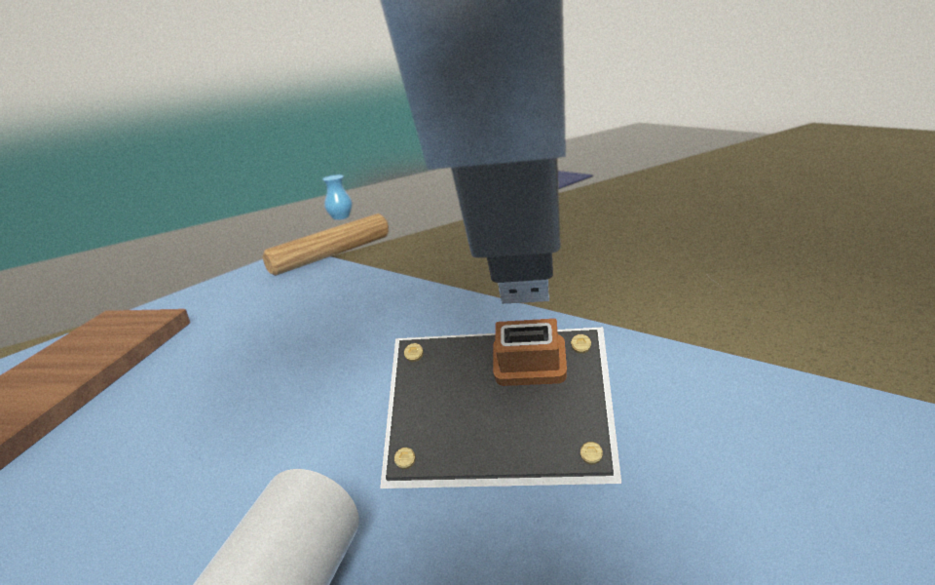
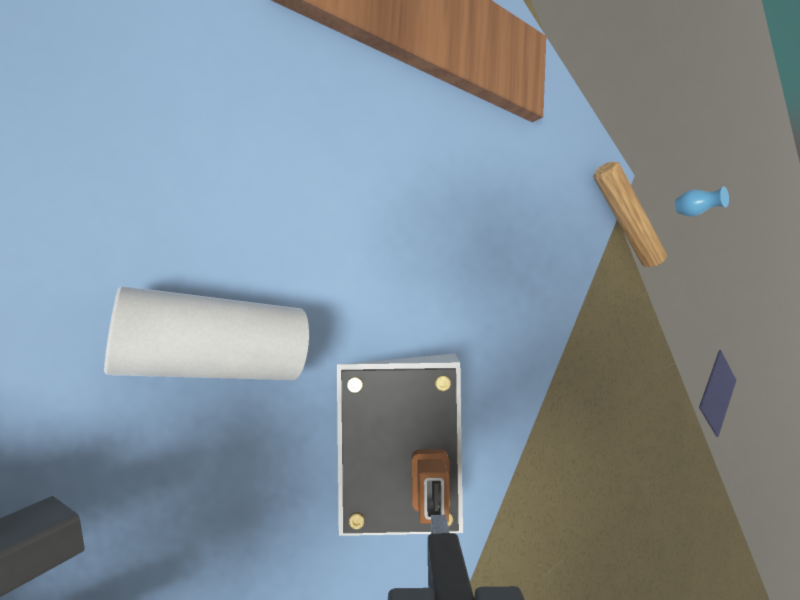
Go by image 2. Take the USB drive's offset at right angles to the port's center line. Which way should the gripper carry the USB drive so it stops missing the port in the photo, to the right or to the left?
It should carry it to the right.
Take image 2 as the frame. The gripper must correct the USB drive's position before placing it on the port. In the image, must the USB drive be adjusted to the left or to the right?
To the right
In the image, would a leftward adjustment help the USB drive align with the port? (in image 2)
No
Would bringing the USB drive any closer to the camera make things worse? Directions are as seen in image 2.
No
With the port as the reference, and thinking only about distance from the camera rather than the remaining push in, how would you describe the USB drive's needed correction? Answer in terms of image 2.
Closer to the camera
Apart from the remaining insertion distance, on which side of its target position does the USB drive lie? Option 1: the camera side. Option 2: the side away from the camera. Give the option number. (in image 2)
2
